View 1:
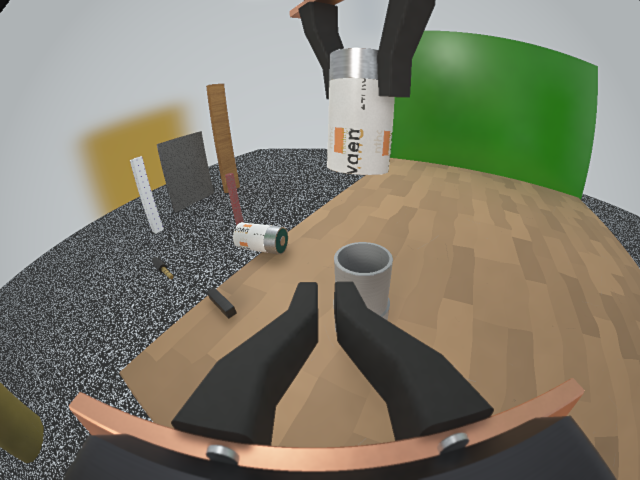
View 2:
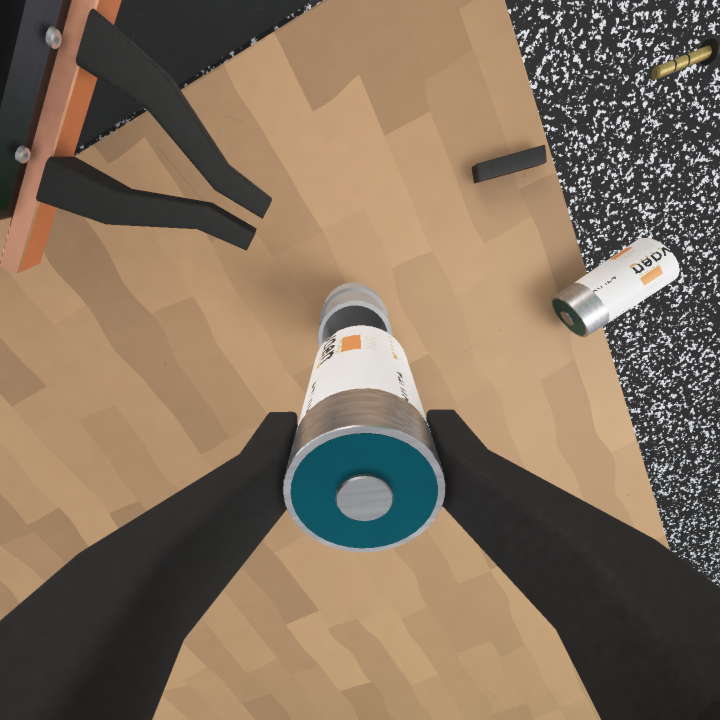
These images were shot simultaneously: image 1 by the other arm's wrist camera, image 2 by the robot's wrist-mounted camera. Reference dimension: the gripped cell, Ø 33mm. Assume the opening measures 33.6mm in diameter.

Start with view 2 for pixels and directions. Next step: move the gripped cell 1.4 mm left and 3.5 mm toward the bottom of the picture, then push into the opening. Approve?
No. Tilt the gripped cell's rear end 5.3° toward the top of the picture, pivoting on its tip. Then make that move, and push it straight in.
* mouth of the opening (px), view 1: [363, 257]
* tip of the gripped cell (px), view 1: [357, 168]
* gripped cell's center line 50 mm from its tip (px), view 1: [362, 75]
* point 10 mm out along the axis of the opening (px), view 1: [363, 243]
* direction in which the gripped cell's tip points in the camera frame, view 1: [-0.02, 0.87, 0.50]
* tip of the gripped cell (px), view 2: [361, 369]
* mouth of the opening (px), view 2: [355, 338]
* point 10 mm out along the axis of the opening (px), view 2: [355, 343]
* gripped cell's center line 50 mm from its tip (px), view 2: [363, 460]
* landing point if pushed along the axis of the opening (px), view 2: [357, 331]
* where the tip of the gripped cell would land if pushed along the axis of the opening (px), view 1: [358, 258]
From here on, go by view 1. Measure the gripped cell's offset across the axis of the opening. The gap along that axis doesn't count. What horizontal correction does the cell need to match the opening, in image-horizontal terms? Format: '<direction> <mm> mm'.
right 3.5 mm
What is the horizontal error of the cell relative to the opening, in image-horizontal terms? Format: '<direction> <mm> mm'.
left 3.5 mm
